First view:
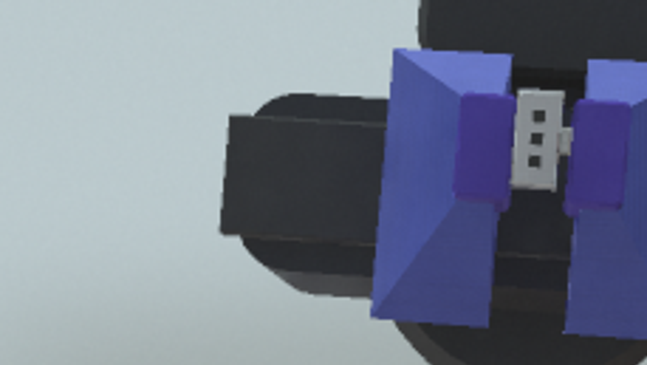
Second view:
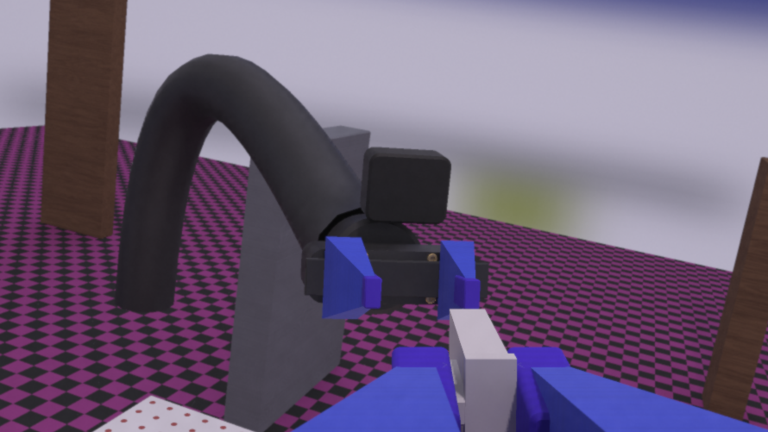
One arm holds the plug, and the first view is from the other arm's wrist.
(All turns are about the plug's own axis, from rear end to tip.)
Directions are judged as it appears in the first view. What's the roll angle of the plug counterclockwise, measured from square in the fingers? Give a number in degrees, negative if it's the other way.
0.0
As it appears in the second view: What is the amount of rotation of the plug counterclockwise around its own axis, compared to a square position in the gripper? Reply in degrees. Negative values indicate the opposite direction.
0.0
